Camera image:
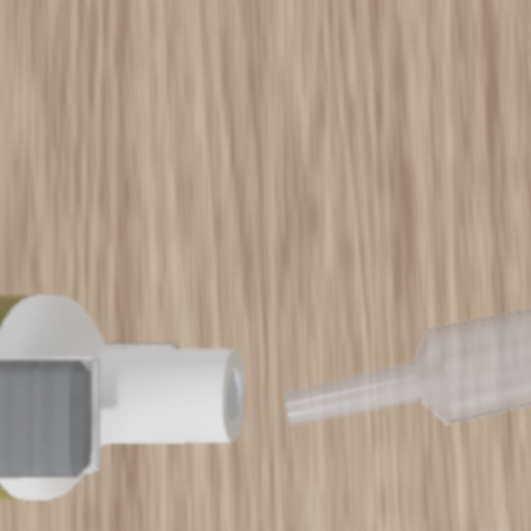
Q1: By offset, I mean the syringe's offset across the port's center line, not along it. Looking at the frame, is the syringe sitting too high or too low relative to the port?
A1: Too low
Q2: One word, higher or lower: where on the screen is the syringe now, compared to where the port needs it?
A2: lower
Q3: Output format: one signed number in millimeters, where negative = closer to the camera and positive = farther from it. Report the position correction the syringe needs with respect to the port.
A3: 20.4
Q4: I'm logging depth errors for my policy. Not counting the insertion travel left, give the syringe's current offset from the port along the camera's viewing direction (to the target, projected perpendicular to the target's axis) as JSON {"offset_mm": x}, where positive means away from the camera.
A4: {"offset_mm": -20.4}
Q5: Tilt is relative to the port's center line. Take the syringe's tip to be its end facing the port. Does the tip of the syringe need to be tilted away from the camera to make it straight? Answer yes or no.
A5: yes
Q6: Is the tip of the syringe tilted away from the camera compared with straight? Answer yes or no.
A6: no
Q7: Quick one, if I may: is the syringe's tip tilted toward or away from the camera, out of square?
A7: Toward
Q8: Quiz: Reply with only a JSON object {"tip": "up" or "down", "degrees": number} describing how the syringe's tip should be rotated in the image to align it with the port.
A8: {"tip": "up", "degrees": 12}
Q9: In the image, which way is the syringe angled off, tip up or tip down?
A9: Tip down
